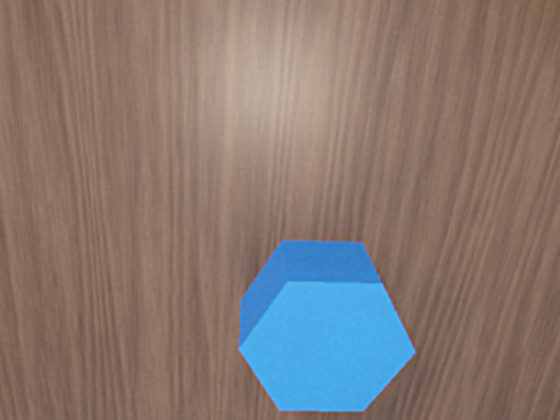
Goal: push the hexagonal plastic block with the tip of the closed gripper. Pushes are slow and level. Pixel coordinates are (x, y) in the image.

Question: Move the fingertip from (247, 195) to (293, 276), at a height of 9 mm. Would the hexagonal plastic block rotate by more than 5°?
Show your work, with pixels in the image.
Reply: In the image, it goes mostly down.
The center of mass is at (321, 324). Projected to the push's height, it's at (318, 310).
The push's line passes through the center of mass.
Pushing down, through the center of mass, slides it with almost no turn.
Answer: No.
